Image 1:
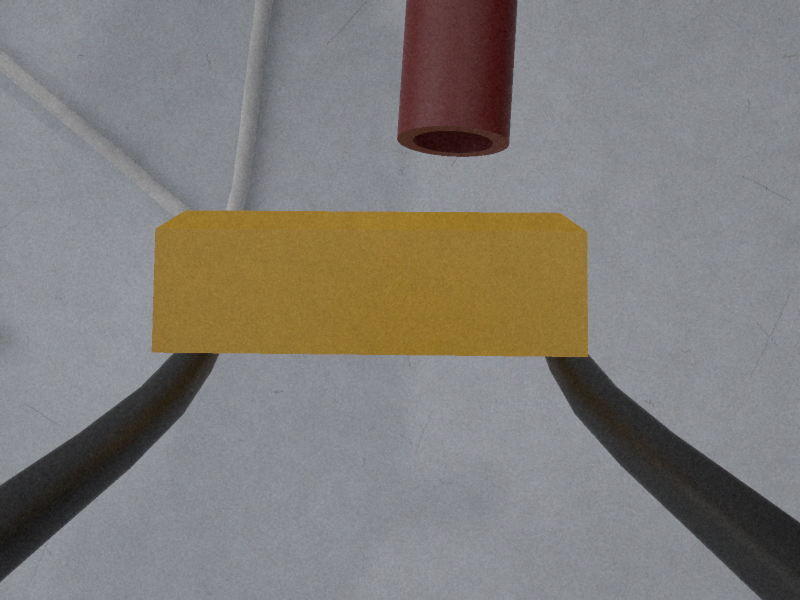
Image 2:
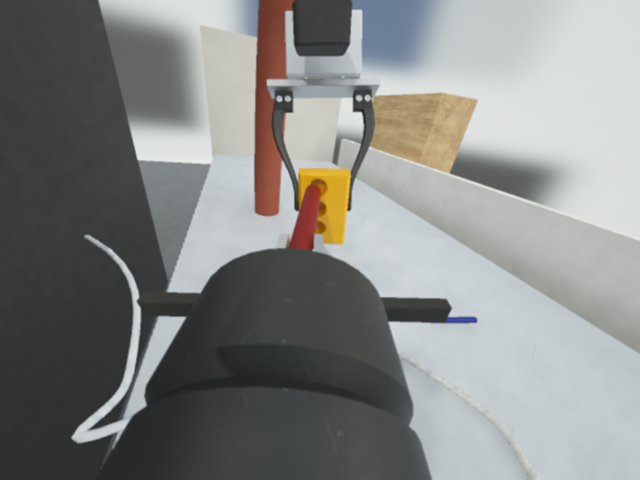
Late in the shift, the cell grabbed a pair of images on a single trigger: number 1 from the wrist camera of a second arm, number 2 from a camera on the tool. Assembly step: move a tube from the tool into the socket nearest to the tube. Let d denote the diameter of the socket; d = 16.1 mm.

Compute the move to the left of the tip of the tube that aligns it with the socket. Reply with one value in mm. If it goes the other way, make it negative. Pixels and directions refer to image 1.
4.4

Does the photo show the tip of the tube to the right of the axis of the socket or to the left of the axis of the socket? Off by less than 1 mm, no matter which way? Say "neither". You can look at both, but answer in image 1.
Right

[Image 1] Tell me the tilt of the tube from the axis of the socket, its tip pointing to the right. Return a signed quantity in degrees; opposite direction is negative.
-3

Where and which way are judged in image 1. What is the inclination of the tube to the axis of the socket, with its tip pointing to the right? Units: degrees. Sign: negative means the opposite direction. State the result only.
-3

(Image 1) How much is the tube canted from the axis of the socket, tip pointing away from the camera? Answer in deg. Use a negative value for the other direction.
0

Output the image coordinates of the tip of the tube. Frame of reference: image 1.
[452, 142]

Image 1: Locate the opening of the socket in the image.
[417, 227]

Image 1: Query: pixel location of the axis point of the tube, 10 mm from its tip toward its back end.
[457, 65]

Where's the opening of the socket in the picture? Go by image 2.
[318, 188]

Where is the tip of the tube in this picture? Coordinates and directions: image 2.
[313, 192]

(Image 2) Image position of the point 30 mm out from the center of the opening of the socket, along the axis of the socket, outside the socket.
[317, 201]

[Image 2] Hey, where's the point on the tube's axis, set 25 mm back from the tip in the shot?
[310, 203]

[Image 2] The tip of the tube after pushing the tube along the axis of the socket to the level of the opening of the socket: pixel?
[313, 187]

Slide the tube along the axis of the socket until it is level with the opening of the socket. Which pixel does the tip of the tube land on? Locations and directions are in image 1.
[452, 227]
